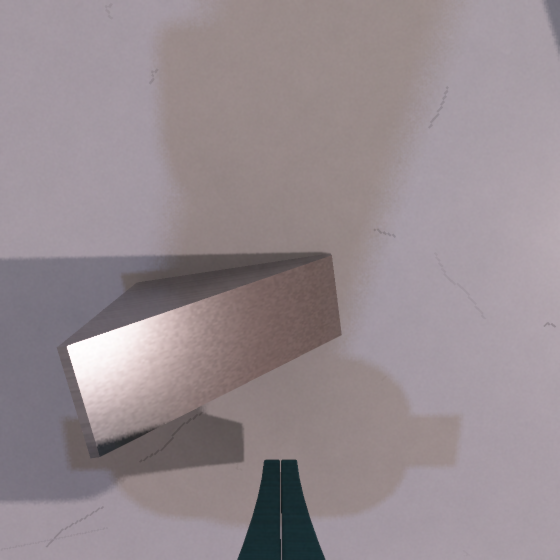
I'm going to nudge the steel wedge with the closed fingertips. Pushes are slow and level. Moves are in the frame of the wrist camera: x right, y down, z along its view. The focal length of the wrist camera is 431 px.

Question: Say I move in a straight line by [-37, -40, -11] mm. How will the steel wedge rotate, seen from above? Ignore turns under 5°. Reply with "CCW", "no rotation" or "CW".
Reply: CW
